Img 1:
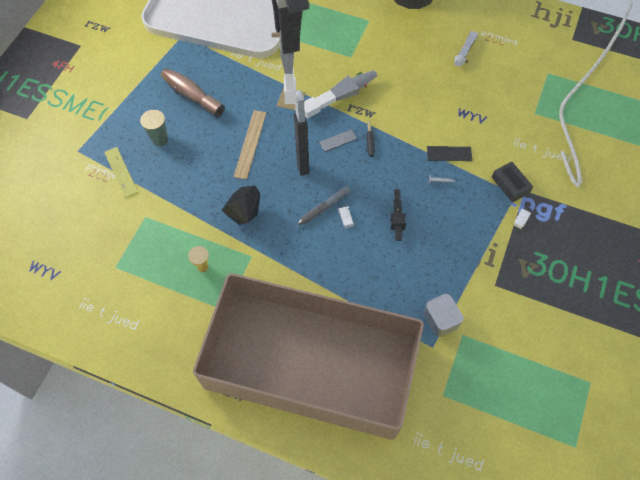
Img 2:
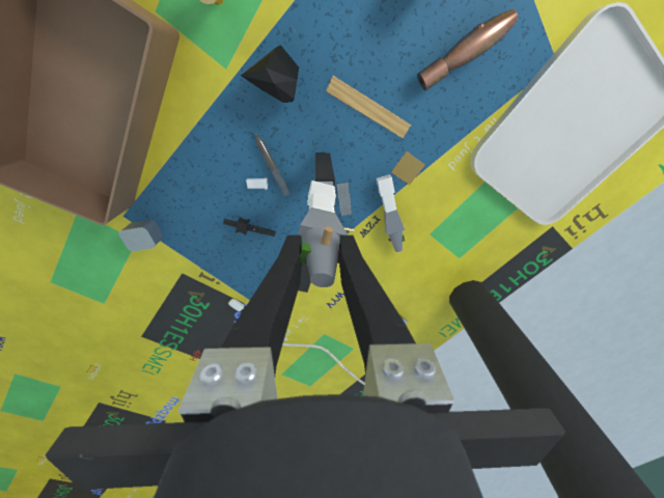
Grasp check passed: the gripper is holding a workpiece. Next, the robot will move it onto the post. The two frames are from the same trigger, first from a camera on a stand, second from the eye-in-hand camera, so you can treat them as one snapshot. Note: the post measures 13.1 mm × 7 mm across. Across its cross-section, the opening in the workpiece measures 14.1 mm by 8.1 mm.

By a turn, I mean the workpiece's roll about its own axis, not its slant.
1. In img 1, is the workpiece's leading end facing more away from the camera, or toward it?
away

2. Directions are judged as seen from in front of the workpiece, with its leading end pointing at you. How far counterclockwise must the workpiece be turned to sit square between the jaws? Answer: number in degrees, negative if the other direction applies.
-14
